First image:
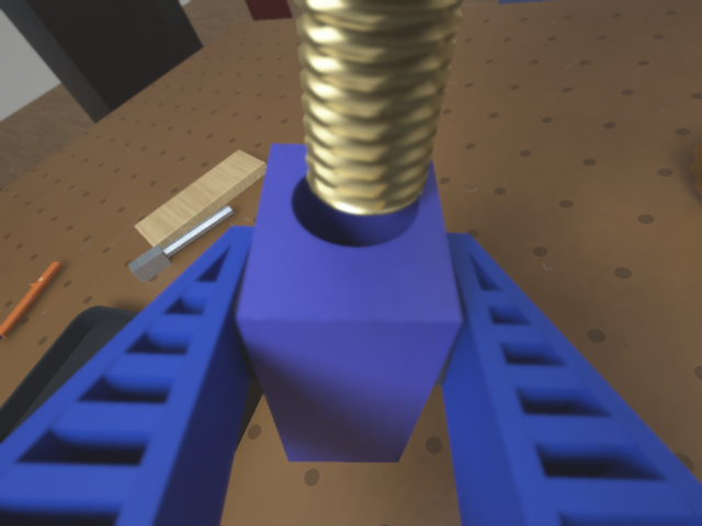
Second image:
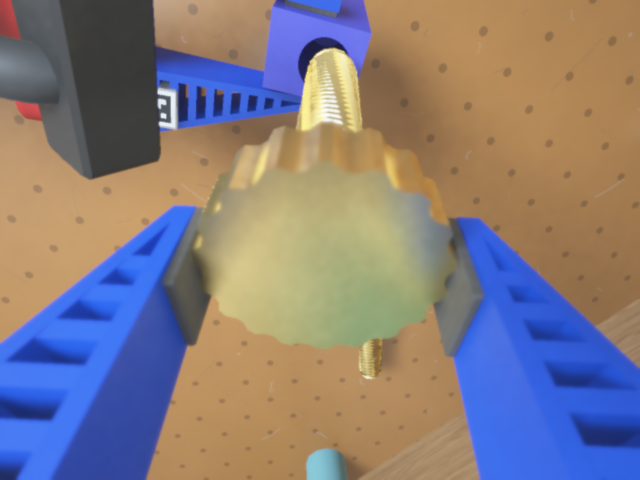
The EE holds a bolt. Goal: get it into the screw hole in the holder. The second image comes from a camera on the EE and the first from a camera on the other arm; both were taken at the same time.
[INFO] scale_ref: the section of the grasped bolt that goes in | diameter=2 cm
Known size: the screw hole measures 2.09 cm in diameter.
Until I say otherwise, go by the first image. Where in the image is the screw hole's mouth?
[355, 199]
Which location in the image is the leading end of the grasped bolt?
[367, 177]
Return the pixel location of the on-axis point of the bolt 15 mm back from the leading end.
[373, 91]
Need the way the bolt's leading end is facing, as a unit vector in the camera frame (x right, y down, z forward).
[-0.03, 0.61, 0.79]
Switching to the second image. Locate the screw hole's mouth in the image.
[324, 66]
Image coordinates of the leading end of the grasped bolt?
[331, 74]
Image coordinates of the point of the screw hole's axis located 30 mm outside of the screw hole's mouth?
[321, 94]
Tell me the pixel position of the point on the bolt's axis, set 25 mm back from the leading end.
[330, 99]
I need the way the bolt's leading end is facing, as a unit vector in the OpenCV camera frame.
[0.03, -0.68, 0.74]
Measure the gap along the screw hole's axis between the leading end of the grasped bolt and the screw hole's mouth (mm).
1.6
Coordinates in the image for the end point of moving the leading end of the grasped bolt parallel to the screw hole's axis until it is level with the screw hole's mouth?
[331, 73]
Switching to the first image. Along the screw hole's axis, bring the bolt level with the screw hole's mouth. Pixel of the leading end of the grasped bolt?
[366, 185]
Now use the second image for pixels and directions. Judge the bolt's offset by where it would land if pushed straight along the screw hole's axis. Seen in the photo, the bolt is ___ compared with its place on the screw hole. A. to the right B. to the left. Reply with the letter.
A
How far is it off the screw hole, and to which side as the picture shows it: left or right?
3.2 mm to the right
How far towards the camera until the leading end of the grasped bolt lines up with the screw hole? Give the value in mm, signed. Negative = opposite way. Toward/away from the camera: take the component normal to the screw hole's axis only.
2.5
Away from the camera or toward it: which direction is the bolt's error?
Away from the camera.
